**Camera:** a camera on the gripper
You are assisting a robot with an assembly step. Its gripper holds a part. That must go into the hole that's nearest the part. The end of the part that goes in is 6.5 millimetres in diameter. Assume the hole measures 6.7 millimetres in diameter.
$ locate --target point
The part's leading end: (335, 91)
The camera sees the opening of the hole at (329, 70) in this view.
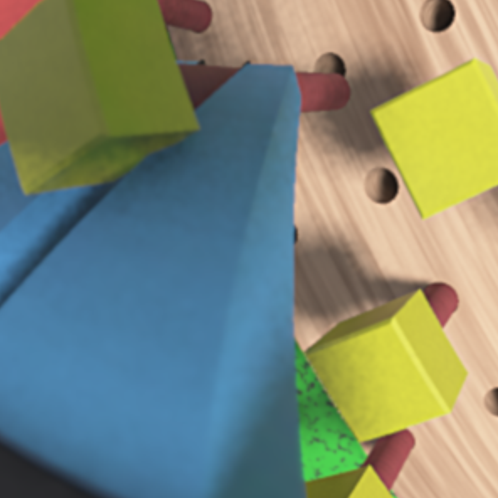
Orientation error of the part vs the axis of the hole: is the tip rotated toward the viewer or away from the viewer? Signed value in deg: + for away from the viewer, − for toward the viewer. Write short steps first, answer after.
If it were straight, the part would be seen about 23° from end-on
It's seen about 24° from end-on
Its rear end leans 24 - 23 = 1° away from the viewer, so its tip points toward the viewer
Final answer: -1

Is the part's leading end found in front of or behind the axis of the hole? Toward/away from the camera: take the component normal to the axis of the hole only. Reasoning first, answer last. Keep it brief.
Tip at (335, 91), hole at (329, 70)
Gap along the axis ≈ 2.7 mm
Pushed straight in, it lands at (340, 92)
Its miss has a component of 14.0 px toward the viewer
Scale that way ≈ 4.96 px/mm
Offset = 14.0 / 4.96 = 2.8 mm
Final answer: In front

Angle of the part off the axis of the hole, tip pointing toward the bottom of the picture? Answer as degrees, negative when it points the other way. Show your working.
Tip at (335, 91)
50 mm back along its center line: (147, 91)
If it were straight, that would be at (155, 69)
The difference has a component of 24.0 px toward the bottom of the picture
At about 9.77 px/mm, that's 24.0 / 9.77 = 2.5 mm
Its rear end leans asin(2.5 / 50) = 3° that way, so its tip points toward the top of the picture
Final answer: -3
